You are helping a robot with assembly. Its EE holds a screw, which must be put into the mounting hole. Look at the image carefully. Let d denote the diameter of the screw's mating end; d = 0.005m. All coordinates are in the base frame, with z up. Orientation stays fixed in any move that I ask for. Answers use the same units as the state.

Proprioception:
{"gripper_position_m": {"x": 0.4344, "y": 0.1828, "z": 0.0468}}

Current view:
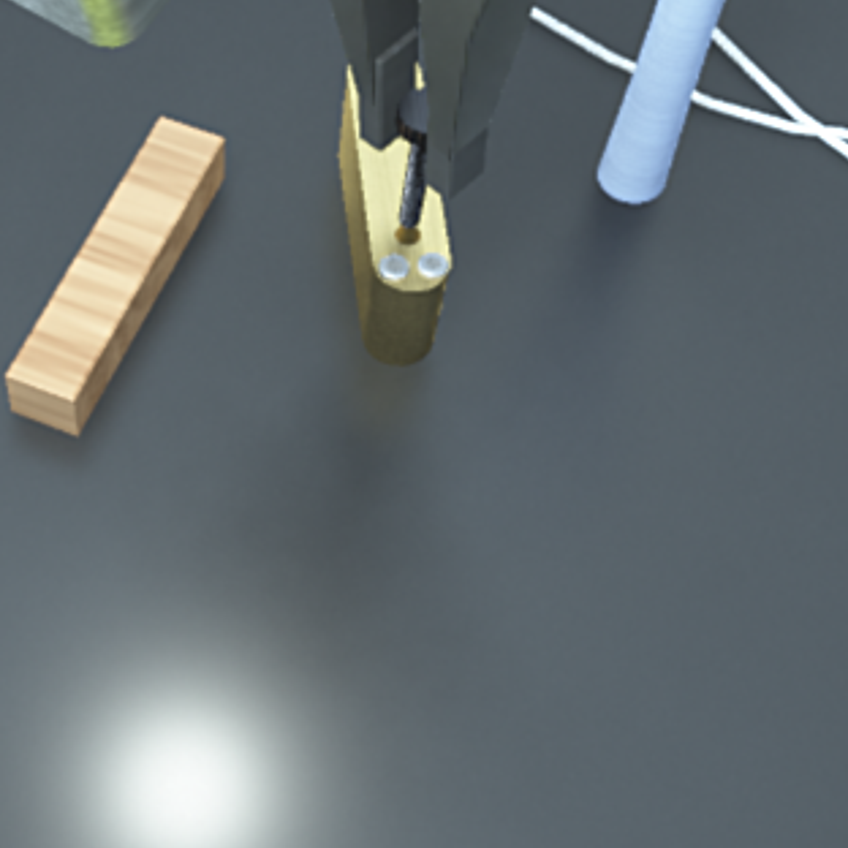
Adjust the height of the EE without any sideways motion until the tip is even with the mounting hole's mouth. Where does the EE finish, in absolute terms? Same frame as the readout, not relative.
{"x": 0.4344, "y": 0.1828, "z": 0.0466}
